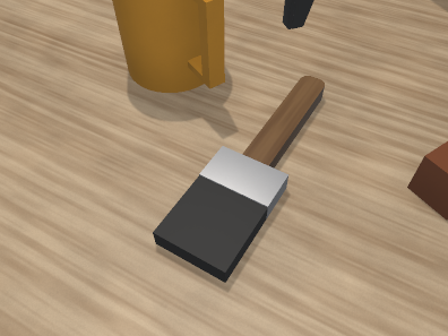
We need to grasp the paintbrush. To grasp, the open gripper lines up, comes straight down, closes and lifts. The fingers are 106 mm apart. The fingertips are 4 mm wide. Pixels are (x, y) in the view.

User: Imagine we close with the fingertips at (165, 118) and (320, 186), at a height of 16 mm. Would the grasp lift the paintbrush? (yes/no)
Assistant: no
